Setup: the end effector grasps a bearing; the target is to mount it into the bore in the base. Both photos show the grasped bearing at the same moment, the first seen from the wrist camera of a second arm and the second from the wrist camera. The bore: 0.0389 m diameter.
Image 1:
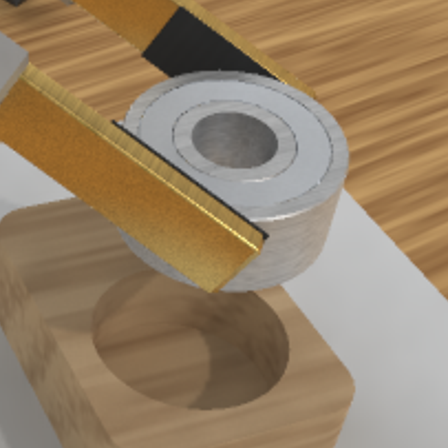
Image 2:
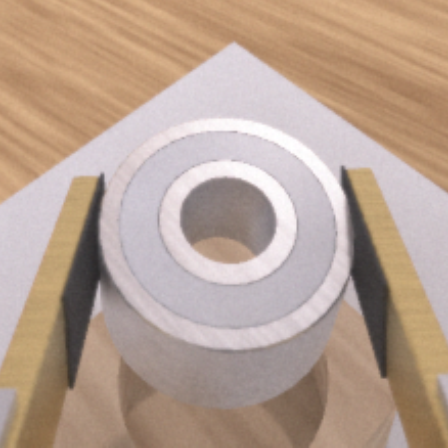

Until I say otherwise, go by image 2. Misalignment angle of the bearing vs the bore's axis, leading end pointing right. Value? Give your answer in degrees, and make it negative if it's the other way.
-5.4
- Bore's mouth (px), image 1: [189, 333]
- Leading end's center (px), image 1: [219, 211]
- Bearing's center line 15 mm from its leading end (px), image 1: [232, 147]
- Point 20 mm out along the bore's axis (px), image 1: [206, 257]
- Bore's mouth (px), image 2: [223, 369]
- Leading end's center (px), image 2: [219, 278]
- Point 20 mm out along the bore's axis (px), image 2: [221, 314]
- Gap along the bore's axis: 31 mm
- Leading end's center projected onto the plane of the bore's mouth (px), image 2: [222, 367]
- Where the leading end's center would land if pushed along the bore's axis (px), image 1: [191, 334]
